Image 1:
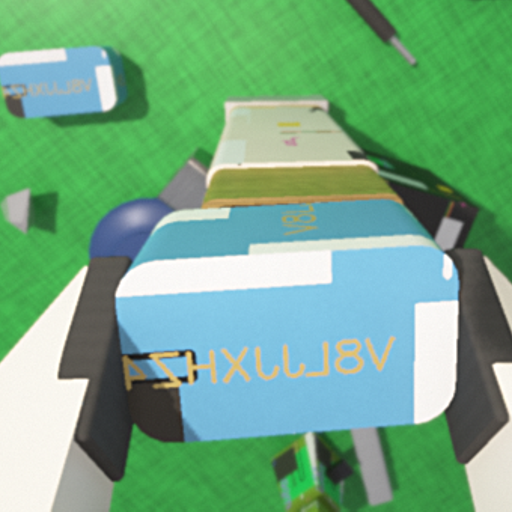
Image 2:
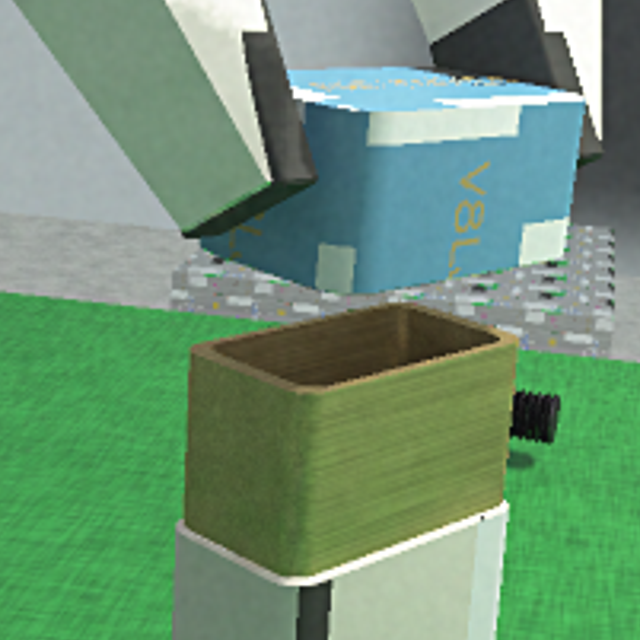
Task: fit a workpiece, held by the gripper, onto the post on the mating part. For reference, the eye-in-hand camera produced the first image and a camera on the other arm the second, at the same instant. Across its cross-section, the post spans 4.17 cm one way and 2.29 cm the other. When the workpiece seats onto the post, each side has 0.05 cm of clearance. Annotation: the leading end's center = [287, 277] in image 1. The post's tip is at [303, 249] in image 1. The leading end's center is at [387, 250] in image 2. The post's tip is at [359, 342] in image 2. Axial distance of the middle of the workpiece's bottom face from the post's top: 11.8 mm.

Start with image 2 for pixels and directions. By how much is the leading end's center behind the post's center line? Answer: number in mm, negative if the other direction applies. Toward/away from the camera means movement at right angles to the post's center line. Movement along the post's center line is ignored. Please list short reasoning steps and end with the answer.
Image 2: leading end at [387, 250], post at [359, 342]
Image 1: leading end at [287, 277], post at [303, 249]
Let g be the gap along the axis, d the offset away from image 2's camera, and s the offset to the right in image 2
s ≈ 2.7 mm
In image 2 it looks 12.2 mm out along the axis: 0.96 g + 0.29 d = 12.2
In image 1 it looks -4.0 mm across the axis (right is positive): -0.85 d - 0.52 s = -4.0
Solving: g = 11.8 mm, d = 3.1 mm
=> 3.1

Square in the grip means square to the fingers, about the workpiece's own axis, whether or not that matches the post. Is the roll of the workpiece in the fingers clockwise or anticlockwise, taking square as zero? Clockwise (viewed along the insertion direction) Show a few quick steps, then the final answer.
Across its leading end, its midline runs from [309, 226] to [472, 276]
Square in the fingers, that would run from [312, 225] to [469, 277]
So it's rolled about 2° anticlockwise
=> Anticlockwise

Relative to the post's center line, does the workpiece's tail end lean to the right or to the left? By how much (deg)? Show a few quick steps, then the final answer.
Leading end at [387, 250]
20 mm back along its center line: [404, 96]
If it were straight, that would be at [398, 95]
The difference has a component of 5.7 px to the right
At about 7.96 px/mm, that's 5.7 / 7.96 = 0.7 mm
Its tail end leans asin(0.7 / 20) = 2° that way, so its leading end points to the left
=> Right, 2°

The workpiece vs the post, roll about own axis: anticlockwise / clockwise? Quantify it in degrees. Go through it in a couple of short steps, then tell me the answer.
Across its leading end, its midline runs from [309, 226] to [472, 276]
Matched to the post, that would run from [312, 226] to [470, 277]
So it's rolled about 2° anticlockwise
=> Anticlockwise, 2°
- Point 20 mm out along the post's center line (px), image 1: [314, 299]
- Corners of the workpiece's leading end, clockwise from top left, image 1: [149, 211], [414, 196], [413, 337], [165, 355]
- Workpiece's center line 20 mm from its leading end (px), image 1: [292, 342]
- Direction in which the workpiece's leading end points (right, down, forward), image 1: [-0.06, -0.20, 0.98]
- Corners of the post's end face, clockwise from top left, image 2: [178, 347], [403, 299], [529, 338], [304, 397]
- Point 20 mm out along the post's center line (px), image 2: [370, 191]
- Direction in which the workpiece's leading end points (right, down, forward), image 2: [-0.10, 0.96, 0.27]
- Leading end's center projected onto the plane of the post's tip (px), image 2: [380, 337]
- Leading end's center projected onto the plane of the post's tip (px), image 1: [283, 250]
